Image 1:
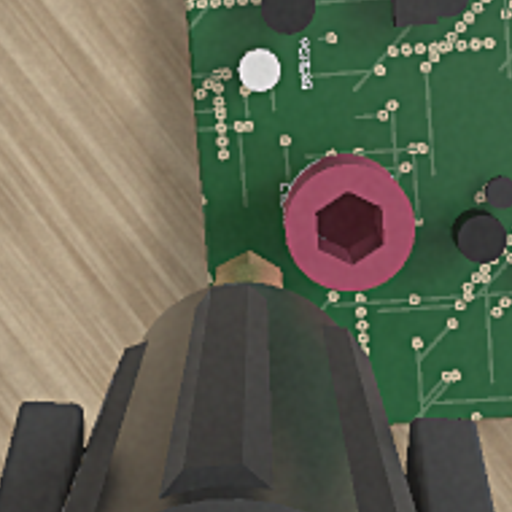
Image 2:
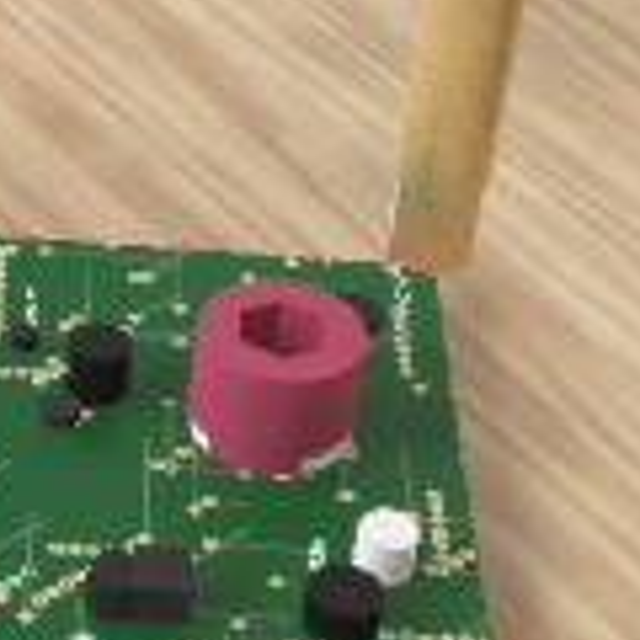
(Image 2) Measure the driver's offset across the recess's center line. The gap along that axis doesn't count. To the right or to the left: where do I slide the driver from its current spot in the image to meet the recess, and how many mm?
To the left, 13.6 mm
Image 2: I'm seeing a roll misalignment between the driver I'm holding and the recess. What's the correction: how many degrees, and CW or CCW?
6° CCW
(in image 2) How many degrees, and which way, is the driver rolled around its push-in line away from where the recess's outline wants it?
6° clockwise.
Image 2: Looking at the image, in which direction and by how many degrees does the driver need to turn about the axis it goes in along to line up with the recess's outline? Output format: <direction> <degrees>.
counterclockwise 6
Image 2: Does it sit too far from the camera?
Yes.
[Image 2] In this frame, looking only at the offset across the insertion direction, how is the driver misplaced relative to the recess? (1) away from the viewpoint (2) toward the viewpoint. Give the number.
1
